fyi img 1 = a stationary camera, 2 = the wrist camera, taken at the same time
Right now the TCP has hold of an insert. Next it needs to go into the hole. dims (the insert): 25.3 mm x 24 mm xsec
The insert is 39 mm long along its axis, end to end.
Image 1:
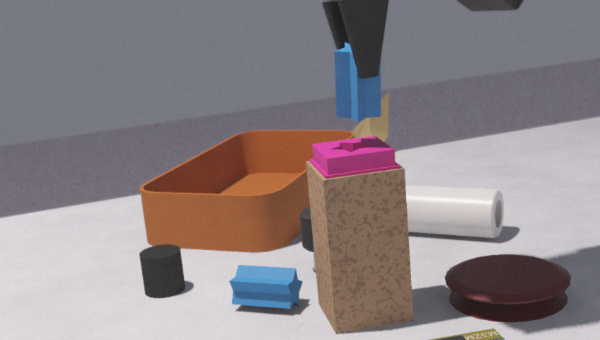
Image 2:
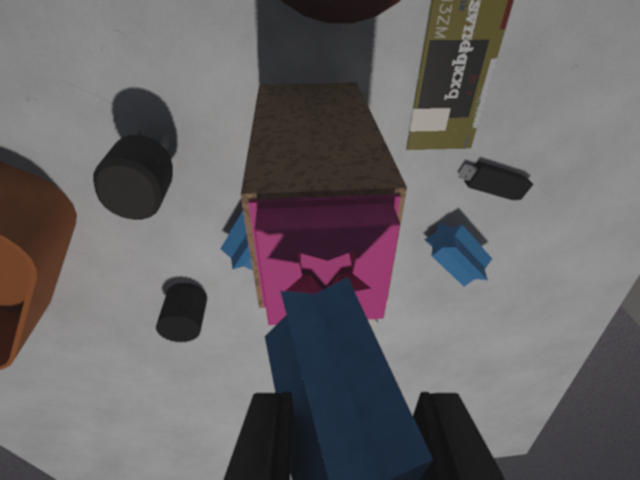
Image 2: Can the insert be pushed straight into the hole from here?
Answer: No. Swing the insert's back end 11° left, pivoting on its tip. Shift the insert 4.1 mm right and 6.9 mm away from the camera. Then slide it straight in.
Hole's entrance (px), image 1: (352, 146)
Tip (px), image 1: (358, 113)
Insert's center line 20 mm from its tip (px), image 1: (358, 81)
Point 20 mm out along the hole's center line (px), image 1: (349, 112)
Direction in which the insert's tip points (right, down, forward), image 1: [0.05, 0.90, 0.44]
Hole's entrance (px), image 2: (327, 280)
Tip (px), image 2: (315, 314)
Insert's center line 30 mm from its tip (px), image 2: (357, 441)
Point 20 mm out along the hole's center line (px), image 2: (334, 339)
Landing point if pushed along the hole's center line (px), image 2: (311, 264)
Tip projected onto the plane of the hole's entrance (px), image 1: (361, 143)
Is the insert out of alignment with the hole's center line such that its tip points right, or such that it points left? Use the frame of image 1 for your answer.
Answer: Left
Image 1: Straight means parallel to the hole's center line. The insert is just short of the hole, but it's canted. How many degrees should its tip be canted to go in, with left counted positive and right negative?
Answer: -3°
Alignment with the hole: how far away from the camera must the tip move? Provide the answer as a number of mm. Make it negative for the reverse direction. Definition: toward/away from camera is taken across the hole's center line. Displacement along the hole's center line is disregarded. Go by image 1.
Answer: -6.1
